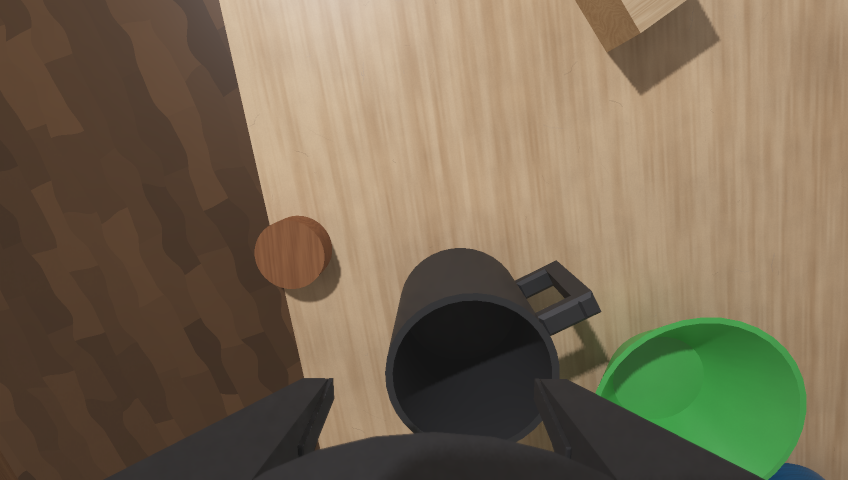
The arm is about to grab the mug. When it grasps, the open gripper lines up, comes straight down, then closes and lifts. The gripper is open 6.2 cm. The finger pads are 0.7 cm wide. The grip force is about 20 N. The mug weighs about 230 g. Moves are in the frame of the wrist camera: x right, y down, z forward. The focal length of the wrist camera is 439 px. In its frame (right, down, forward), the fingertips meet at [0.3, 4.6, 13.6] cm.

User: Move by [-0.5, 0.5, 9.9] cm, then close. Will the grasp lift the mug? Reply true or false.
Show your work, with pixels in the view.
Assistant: Open fingertips: [363, 335] and [478, 335]
Their height above the table: 6.1 cm
Way in: clear.
The fingers overlap it by 3.4 cm from their tips.
Width at the pads: 0.4 cm
Once gripped, the pads press on it head-on.
Weight: about 230 g
Center of mass: [473, 325], 4.3 cm horizontally from the middle of where it's gripped
The pads can hold that.
Answer: true

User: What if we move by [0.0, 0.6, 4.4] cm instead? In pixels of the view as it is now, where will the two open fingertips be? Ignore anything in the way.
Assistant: [356, 365] and [506, 365]

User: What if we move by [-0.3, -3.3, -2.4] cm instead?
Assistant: [304, 291] and [547, 290]

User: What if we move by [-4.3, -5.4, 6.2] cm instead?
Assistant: [266, 222] and [403, 221]

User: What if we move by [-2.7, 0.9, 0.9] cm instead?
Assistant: [257, 405] and [444, 406]
